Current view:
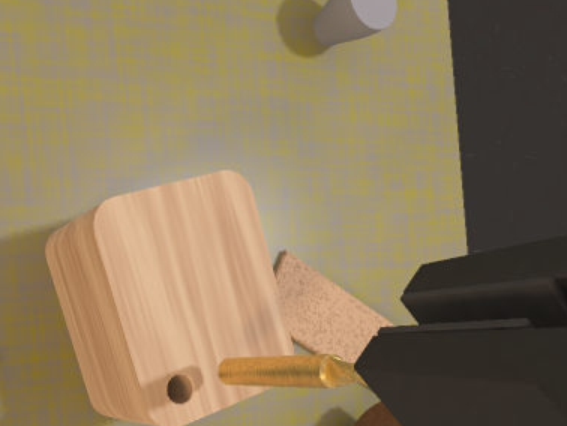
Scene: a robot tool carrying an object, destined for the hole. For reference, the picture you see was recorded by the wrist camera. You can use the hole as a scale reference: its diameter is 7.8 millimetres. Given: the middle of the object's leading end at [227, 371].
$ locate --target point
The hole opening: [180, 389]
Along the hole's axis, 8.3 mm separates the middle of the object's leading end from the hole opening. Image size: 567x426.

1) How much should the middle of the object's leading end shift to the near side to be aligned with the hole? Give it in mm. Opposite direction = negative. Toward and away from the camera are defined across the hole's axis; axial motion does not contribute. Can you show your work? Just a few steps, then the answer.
Leading end at [227, 371], hole at [180, 389]
Gap along the axis ≈ 8.3 mm
Pushed straight in, it lands at [209, 371]
Its miss has a component of 28.5 px to the far side
Scale that way ≈ 3.24 px/mm
Offset = 28.5 / 3.24 = 8.8 mm
So: 8.8
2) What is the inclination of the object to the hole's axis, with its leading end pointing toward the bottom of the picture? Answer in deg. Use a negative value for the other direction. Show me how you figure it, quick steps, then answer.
Leading end at [227, 371]
30 mm back along its center line: [311, 371]
If it were straight, that would be at [308, 373]
The difference has a component of 2.3 px toward the top of the picture
At about 4.71 px/mm, that's 2.3 / 4.71 = 0.5 mm
Its rear end leans asin(0.5 / 30) = 1° that way, so its leading end points toward the bottom of the picture
So: 1
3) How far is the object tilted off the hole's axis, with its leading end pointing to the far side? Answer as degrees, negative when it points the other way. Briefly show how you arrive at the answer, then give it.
If it were straight, the object would be seen about 34° from end-on
It's seen about 36° from end-on
Its rear end leans 36 - 34 = 2° to the far side, so its leading end points to the near side
So: -2
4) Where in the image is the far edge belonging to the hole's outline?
[193, 389]
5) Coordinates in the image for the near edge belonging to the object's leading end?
[218, 370]
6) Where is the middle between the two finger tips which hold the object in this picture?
[425, 359]
